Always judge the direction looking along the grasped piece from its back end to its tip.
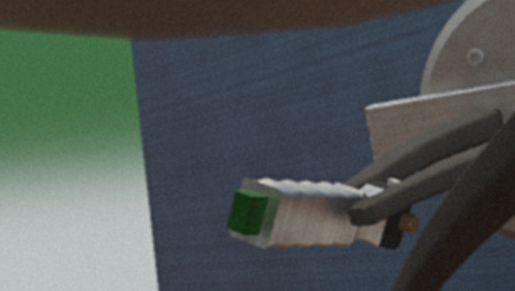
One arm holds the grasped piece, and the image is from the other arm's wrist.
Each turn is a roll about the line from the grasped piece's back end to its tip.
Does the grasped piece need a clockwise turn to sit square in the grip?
Yes
